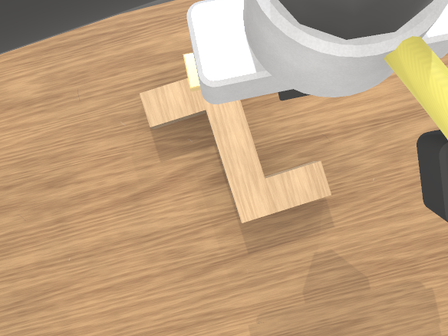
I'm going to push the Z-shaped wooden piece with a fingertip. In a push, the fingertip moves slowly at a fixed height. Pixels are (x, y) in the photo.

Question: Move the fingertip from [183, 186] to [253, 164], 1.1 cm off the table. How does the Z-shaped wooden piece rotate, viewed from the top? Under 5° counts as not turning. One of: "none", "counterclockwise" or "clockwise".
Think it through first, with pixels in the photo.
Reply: In the photo, it goes mostly right.
The center of mass is at [234, 144].
The push's line passes below the center of mass.
Pushing right, below the center of mass, turns it counterclockwise.
Answer: counterclockwise
